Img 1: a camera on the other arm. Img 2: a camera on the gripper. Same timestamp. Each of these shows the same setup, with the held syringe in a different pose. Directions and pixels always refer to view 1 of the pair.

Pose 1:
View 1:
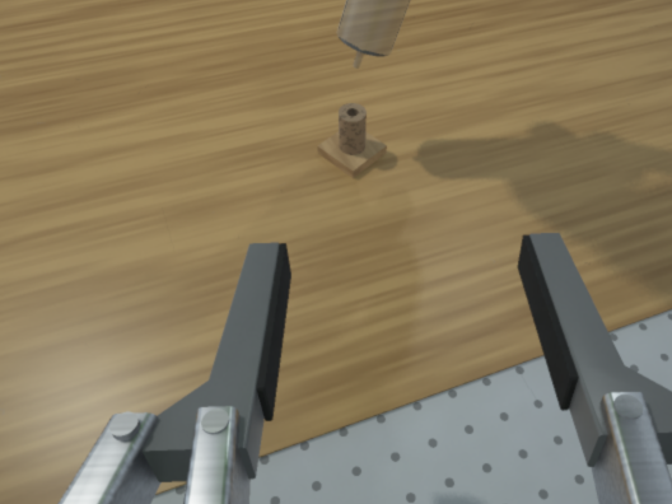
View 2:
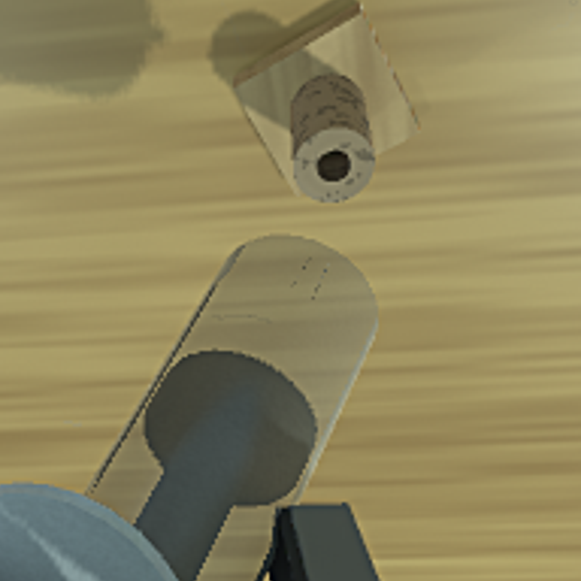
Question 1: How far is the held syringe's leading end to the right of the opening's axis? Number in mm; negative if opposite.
1.3
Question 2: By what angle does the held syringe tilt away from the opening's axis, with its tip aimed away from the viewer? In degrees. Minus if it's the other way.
-12
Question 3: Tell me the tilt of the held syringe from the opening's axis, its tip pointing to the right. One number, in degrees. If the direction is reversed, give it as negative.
-17
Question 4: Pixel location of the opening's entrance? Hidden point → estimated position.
(352, 112)
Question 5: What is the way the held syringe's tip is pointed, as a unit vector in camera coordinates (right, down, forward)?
[-0.33, 0.71, 0.63]

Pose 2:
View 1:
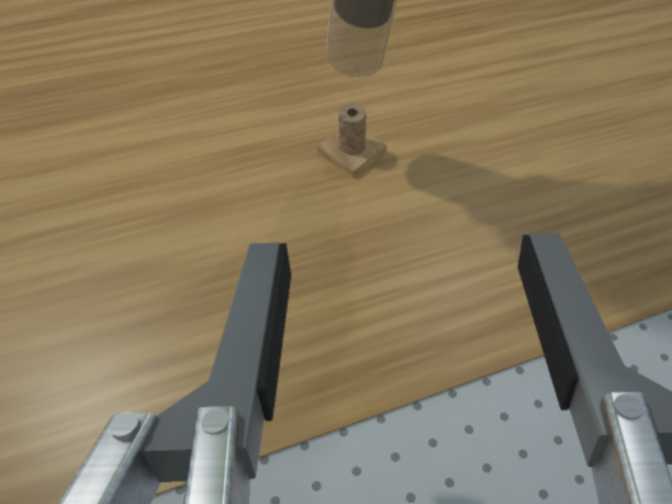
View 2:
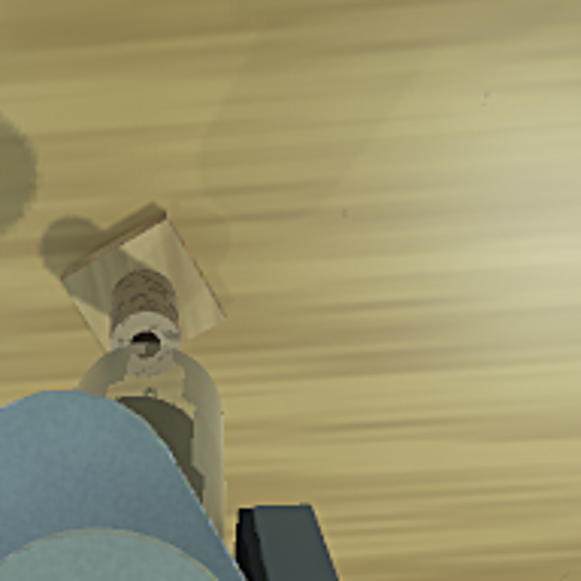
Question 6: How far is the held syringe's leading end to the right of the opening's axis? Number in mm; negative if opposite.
-0.4
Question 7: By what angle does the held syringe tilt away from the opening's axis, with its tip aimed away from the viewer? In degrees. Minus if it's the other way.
8
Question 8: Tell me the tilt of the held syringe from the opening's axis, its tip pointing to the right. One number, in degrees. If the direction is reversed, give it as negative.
-7
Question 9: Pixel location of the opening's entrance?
(352, 112)
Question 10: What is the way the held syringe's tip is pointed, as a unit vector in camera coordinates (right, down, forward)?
[-0.16, 0.46, 0.87]

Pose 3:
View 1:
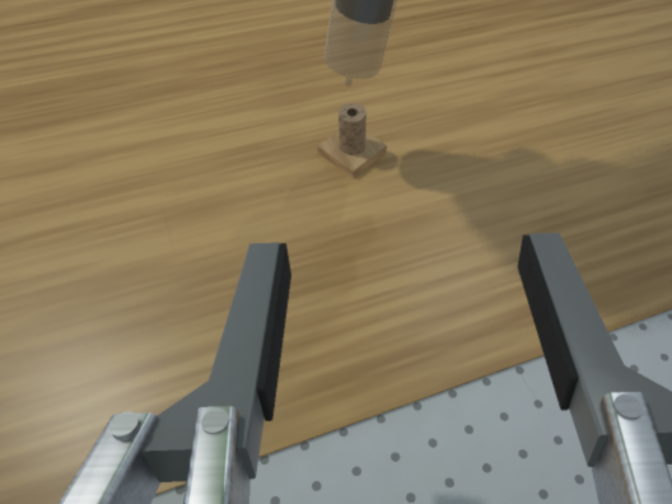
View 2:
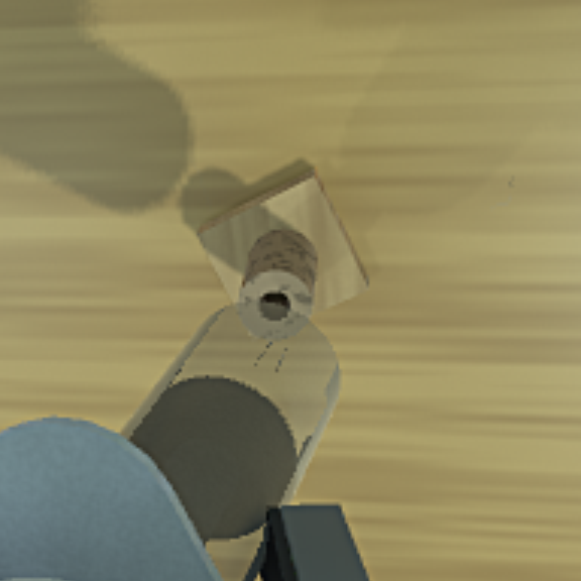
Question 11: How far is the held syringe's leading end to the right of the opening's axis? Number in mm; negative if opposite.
-1.8
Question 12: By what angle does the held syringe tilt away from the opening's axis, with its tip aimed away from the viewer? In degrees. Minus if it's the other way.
-3
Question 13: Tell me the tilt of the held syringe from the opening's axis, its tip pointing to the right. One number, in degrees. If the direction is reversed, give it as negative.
-9
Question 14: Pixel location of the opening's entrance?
(352, 112)
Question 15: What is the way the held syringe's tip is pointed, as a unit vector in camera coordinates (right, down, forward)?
[-0.20, 0.62, 0.76]

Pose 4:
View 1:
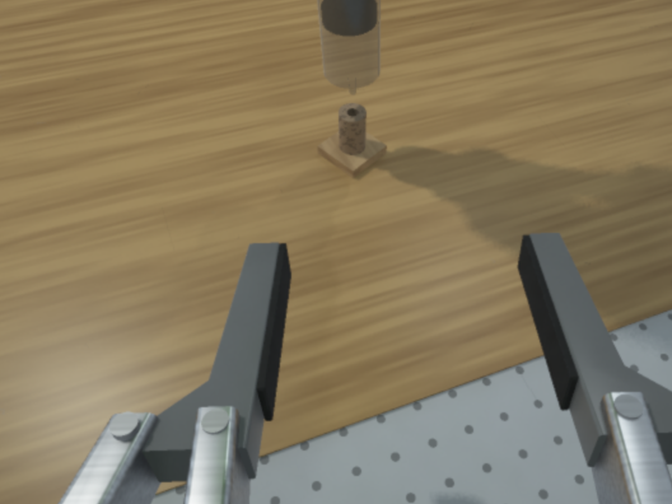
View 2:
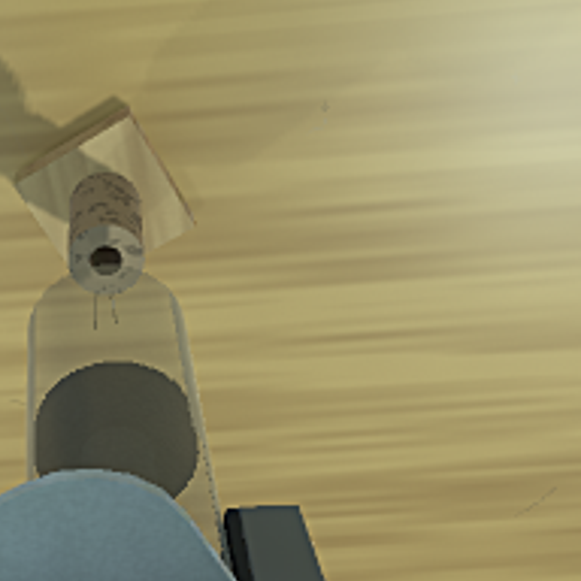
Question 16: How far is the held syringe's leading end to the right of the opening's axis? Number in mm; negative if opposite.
0.2
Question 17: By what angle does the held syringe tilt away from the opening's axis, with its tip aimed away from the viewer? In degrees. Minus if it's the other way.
0
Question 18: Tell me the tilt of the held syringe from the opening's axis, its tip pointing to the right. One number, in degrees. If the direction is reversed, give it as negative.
2
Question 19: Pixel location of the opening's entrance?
(352, 112)
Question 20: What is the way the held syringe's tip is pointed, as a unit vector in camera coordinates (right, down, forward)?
[0.00, 0.59, 0.81]

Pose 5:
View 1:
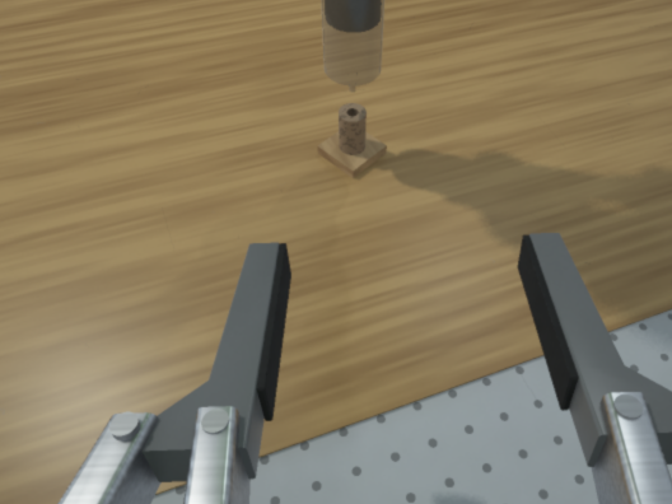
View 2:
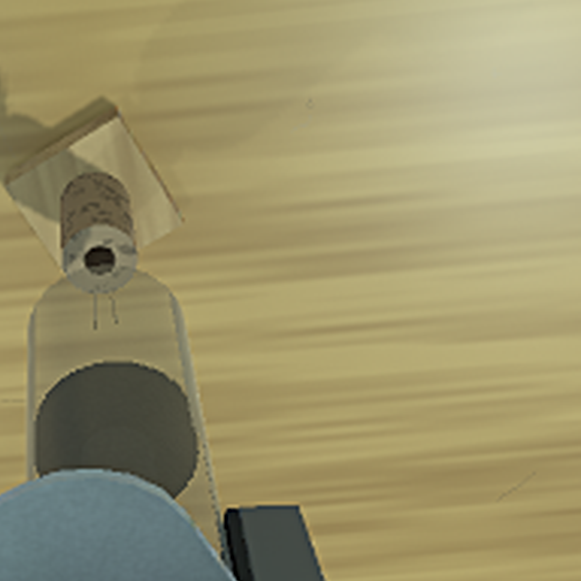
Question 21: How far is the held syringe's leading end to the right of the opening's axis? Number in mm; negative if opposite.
0.0
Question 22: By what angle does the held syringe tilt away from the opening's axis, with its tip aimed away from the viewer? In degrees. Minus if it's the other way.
0
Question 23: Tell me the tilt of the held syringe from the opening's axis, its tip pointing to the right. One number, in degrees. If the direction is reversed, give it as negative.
0
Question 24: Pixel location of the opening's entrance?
(352, 112)
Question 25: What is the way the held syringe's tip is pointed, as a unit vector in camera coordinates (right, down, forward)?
[-0.04, 0.59, 0.81]

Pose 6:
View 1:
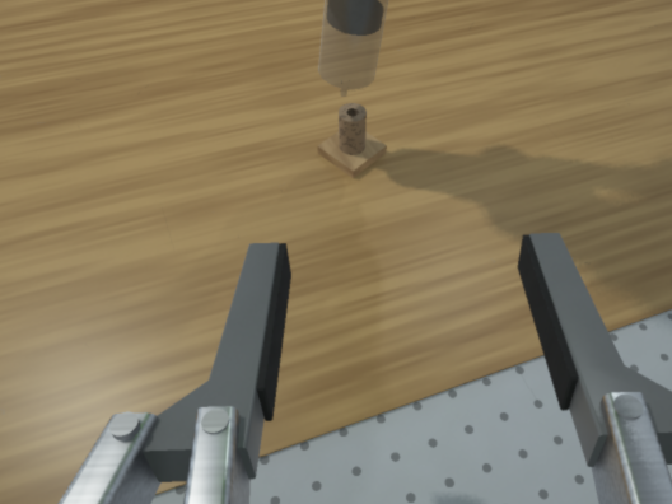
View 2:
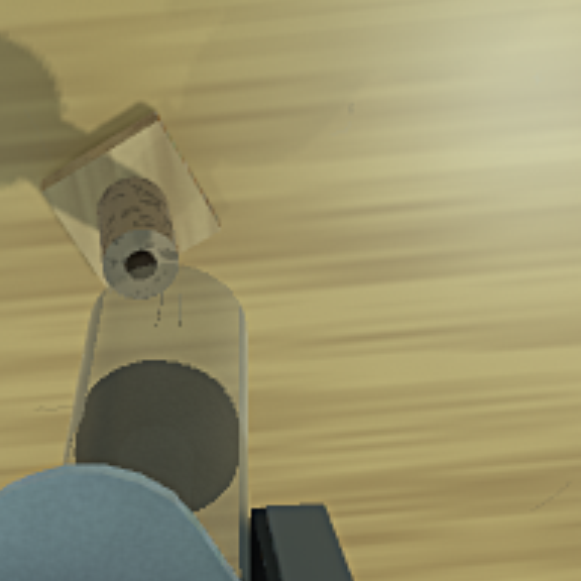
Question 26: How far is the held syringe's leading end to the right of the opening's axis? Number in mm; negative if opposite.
-3.8
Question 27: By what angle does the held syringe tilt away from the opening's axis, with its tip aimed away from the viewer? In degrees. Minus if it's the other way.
-3
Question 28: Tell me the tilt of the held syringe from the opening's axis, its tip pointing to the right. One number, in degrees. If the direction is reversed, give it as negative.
-7
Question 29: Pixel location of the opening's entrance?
(352, 112)
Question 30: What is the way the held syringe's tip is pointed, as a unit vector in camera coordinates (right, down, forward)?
[-0.16, 0.63, 0.76]
